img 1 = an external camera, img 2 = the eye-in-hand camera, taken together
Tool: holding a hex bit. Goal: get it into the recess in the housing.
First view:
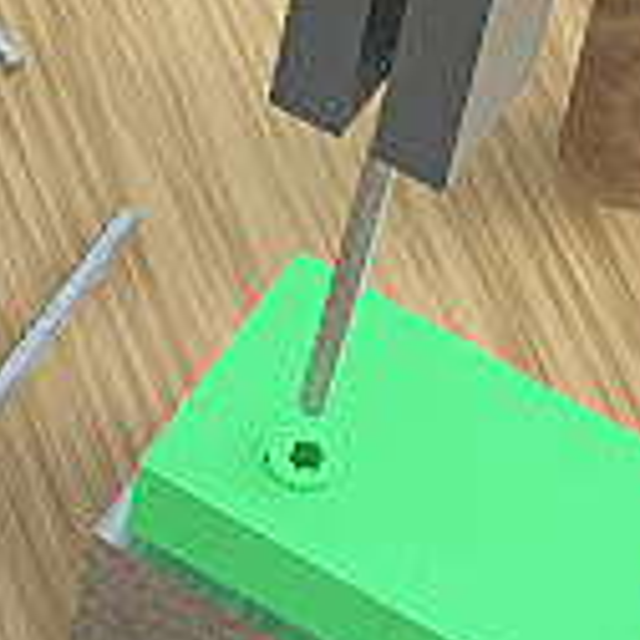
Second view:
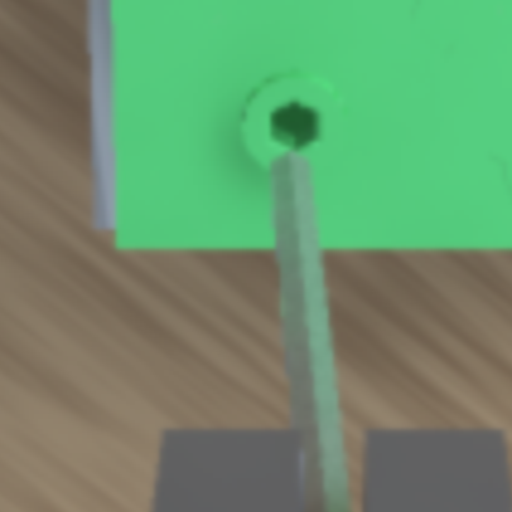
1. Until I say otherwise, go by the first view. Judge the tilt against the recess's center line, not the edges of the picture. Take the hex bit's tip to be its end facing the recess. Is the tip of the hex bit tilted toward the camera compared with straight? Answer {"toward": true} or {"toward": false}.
{"toward": false}
